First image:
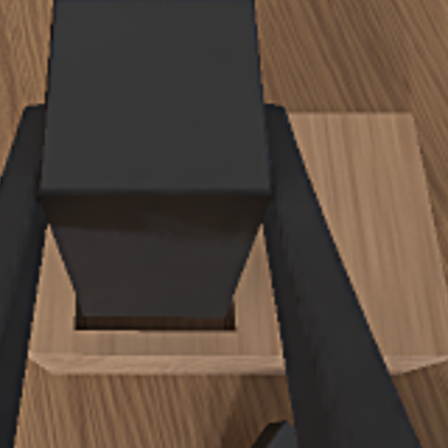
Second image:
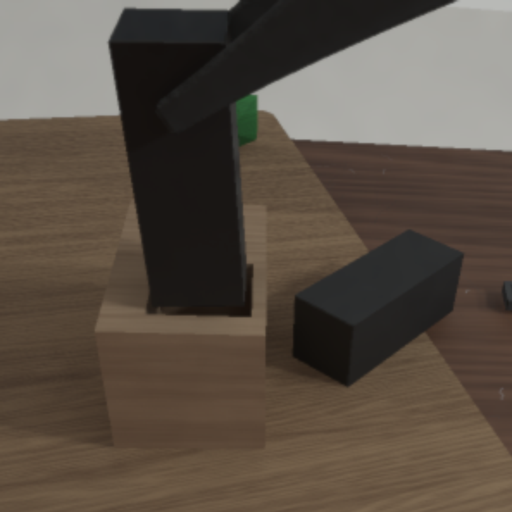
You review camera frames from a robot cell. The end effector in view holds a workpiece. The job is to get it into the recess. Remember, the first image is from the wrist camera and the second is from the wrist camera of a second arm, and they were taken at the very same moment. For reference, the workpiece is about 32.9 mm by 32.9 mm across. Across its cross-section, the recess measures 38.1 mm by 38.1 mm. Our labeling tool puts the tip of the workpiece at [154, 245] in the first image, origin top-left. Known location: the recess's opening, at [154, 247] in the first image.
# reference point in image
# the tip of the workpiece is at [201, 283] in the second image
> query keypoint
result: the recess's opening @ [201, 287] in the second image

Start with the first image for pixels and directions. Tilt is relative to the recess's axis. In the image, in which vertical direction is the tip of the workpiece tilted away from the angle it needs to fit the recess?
Down
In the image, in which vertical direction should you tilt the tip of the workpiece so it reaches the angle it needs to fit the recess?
Up
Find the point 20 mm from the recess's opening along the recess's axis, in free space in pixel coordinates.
[154, 227]
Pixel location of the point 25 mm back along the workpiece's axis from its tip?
[154, 214]
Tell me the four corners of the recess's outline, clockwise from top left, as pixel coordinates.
[81, 171], [227, 171], [236, 331], [74, 330]
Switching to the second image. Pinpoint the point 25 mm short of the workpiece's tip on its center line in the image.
[194, 221]
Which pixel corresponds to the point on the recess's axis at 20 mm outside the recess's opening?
[199, 239]
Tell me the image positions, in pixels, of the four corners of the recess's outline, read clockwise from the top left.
[155, 260], [253, 263], [251, 317], [144, 314]
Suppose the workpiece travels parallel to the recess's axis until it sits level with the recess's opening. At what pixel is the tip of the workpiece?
[201, 287]
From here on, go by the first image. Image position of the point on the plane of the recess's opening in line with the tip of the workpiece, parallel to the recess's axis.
[154, 246]
